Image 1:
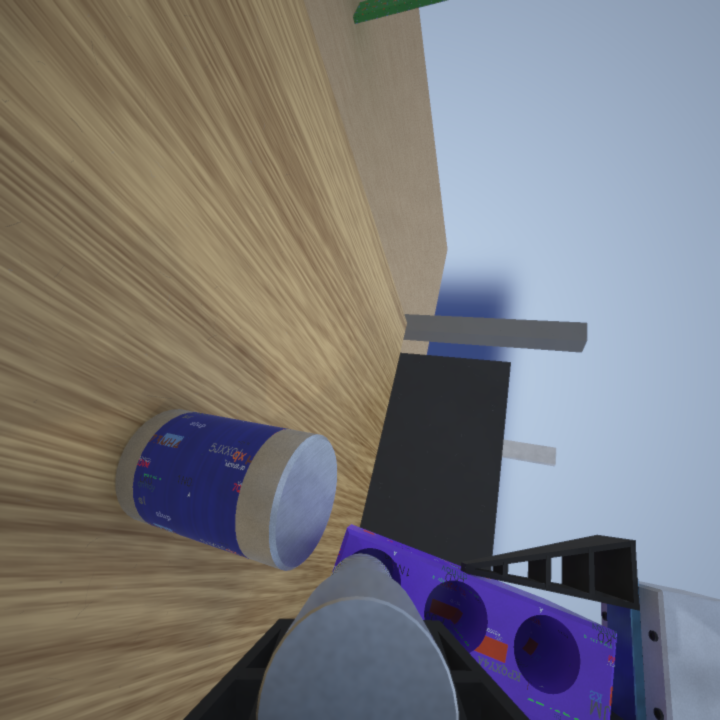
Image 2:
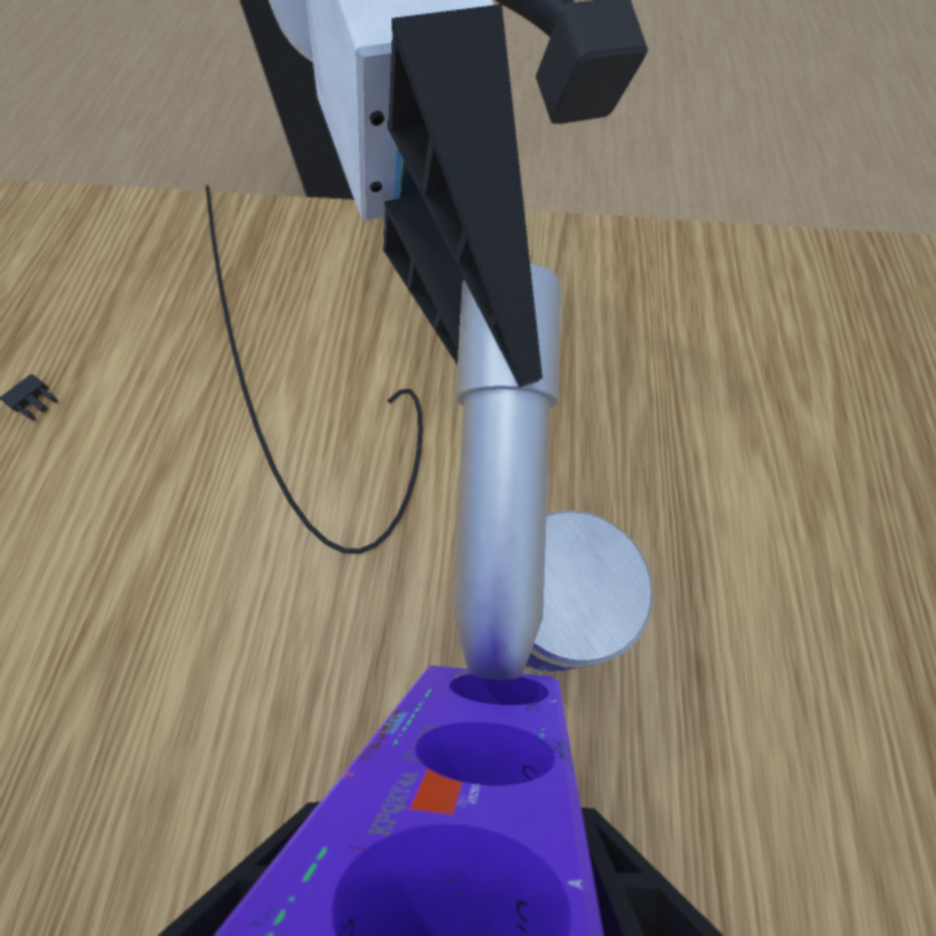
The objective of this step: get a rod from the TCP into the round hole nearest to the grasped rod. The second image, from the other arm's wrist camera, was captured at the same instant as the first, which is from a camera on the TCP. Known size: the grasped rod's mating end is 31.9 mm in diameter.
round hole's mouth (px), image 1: (370, 582)
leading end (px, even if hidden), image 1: (361, 583)
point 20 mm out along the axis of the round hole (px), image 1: (371, 588)
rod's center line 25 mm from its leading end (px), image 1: (360, 592)
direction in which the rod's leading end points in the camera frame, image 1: [0.01, 0.37, 0.93]
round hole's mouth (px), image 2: (498, 687)
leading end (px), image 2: (495, 671)
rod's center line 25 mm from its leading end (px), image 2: (498, 597)
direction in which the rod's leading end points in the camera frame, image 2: [-0.05, 0.99, -0.12]
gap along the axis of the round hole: 3.8 mm
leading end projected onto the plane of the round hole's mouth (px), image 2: (494, 682)
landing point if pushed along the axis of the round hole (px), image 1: (361, 582)
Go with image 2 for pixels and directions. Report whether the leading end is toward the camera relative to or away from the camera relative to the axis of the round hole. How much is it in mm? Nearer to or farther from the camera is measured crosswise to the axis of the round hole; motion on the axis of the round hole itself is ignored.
4.9 mm away
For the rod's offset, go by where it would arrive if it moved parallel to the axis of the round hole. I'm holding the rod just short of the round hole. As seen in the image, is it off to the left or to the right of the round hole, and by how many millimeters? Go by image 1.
To the left, 5.1 mm
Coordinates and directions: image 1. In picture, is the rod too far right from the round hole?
No
